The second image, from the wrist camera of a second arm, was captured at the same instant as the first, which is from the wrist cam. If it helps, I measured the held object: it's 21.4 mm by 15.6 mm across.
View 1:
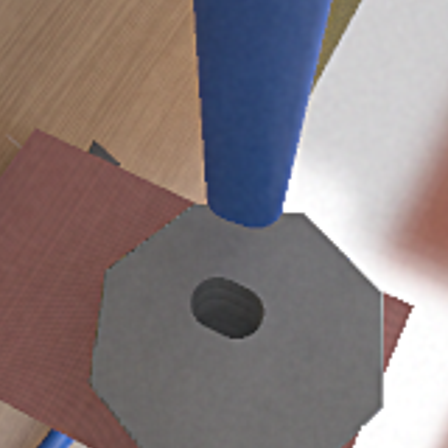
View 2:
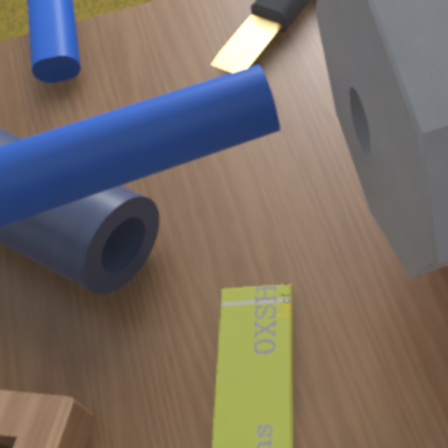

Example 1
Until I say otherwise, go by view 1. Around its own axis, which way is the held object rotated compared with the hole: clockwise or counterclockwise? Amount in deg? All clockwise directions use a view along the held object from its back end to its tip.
counterclockwise, 6°

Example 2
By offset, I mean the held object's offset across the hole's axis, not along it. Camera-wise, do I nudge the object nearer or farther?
nearer

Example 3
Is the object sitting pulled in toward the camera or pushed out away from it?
Pushed out away from the camera, 24.7 mm.

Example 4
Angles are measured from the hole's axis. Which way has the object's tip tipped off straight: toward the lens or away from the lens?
Away from the lens, by 4°.

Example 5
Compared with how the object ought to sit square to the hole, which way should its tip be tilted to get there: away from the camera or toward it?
Toward it

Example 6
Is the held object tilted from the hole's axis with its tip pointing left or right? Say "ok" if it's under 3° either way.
ok
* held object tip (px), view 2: (269, 98)
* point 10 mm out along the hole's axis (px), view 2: (324, 133)
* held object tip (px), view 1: (245, 197)
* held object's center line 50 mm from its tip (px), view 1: (254, 85)
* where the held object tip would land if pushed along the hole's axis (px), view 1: (241, 229)
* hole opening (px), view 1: (227, 307)
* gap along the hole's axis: 19.8 mm
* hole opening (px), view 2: (360, 122)
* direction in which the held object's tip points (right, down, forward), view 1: [0.00, 0.25, 0.97]
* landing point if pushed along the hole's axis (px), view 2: (333, 80)
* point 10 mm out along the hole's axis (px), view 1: (228, 296)
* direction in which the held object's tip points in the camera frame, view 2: [0.91, -0.34, 0.23]
